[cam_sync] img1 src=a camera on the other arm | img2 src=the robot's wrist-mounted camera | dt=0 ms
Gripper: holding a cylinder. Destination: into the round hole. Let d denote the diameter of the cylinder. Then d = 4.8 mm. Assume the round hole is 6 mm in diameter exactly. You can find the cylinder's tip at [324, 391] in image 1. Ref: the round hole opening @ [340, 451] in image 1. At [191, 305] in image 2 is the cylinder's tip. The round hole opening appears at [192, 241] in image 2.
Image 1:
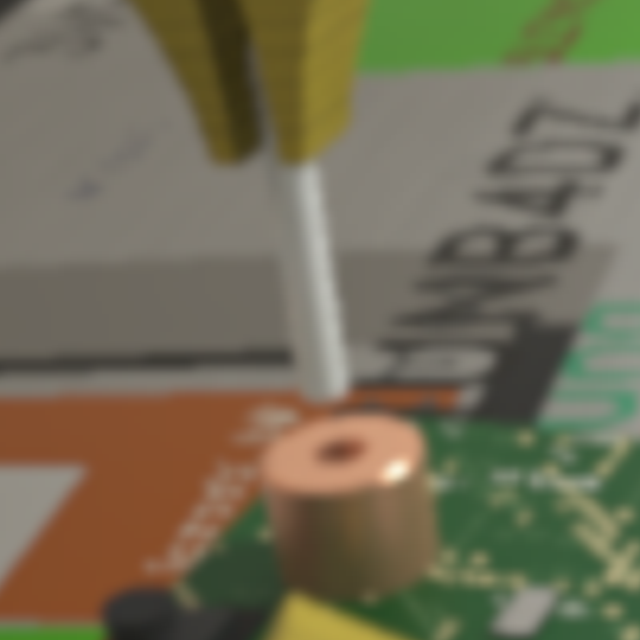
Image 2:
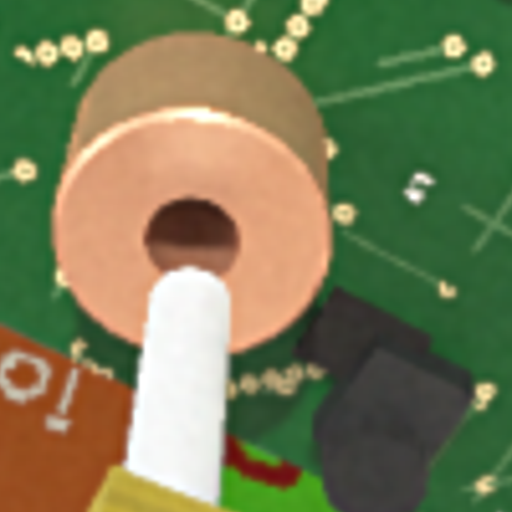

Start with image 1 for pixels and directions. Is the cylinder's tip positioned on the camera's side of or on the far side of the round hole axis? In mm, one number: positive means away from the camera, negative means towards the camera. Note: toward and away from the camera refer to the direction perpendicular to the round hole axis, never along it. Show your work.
Image 1: tip at [324, 391], round hole at [340, 451]
Image 2: tip at [191, 305], round hole at [192, 241]
Let g be the gap along the axis, d the offset away from image 1's camera, and s the offset to the right in image 1
s ≈ -0.6 mm
In image 1 it looks 6.4 mm out along the axis: 0.9 g + 0.44 d = 6.4
In image 2 it looks 0.3 mm across the axis (right is positive): -0.99 d - 0.14 s = 0.3
Solving: g = 7.2 mm, d = -0.2 mm
So: -0.2
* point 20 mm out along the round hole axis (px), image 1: [310, 276]
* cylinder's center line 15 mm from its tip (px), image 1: [303, 257]
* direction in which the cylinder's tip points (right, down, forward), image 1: [0.07, 0.85, 0.52]
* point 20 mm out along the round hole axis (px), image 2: [175, 411]
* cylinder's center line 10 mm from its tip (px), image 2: [181, 390]
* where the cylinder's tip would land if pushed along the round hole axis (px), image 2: [196, 250]
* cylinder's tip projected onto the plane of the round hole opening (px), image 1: [335, 453]
